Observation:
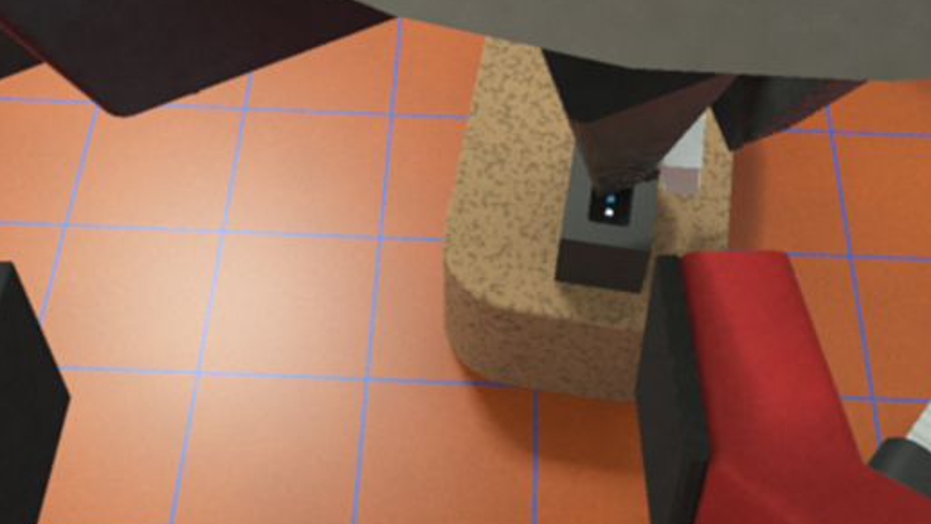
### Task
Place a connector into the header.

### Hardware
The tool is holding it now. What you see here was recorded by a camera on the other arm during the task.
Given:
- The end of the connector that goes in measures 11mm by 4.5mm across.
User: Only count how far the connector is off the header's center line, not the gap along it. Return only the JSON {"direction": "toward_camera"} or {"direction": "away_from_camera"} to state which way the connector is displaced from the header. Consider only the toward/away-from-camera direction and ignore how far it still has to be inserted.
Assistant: {"direction": "away_from_camera"}

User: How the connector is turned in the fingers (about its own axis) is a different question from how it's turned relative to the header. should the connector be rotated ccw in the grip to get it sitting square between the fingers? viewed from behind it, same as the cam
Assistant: yes

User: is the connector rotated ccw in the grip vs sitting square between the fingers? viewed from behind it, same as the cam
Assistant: no

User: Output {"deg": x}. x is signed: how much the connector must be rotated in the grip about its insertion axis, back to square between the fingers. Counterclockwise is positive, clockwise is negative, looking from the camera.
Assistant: {"deg": 25}

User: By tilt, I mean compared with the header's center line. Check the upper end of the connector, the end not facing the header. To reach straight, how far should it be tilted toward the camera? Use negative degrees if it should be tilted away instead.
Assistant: -28°

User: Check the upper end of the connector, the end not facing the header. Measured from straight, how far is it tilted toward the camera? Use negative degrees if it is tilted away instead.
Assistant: 28°

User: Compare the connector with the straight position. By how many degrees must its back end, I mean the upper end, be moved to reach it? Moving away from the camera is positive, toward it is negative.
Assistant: +28°

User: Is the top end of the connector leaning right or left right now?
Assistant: Left

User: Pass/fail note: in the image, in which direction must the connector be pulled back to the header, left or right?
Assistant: Left

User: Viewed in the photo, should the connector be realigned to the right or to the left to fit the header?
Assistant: Left
